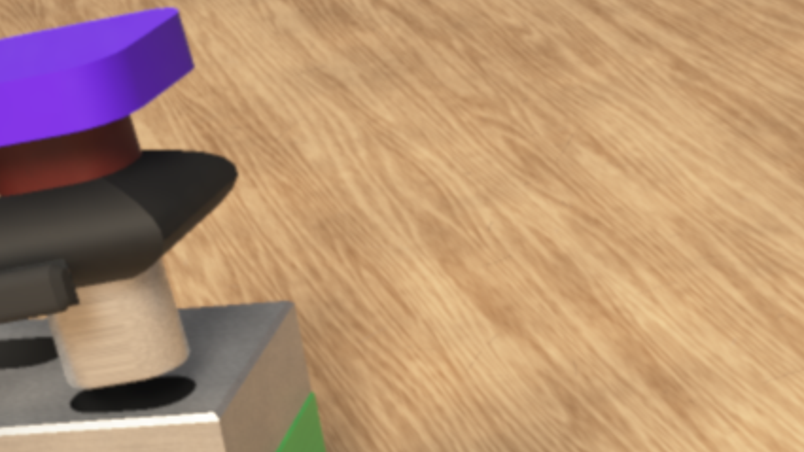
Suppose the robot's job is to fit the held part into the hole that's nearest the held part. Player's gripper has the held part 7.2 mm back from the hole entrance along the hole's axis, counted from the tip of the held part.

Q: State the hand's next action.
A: Tilt the held part's upper end 4 degrees right and 6 degrees to the near side, pivoting on its bottom. Roll it 2 degrees counterclockwise, as seen from its upper end. Shift the held part 3 mm to the far side. Then guide it straight in.

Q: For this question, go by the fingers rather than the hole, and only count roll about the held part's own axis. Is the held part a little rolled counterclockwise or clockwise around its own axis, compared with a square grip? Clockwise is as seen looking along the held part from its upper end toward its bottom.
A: clockwise

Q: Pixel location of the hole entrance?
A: (133, 394)

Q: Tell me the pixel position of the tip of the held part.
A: (129, 370)

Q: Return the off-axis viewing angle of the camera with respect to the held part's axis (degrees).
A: 74

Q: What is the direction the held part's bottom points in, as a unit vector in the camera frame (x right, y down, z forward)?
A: [0.21, 0.94, 0.27]

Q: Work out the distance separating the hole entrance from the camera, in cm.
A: 66.1 cm

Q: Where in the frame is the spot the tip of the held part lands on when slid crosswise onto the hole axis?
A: (126, 366)

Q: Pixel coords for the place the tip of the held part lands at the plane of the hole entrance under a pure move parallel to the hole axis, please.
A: (136, 398)
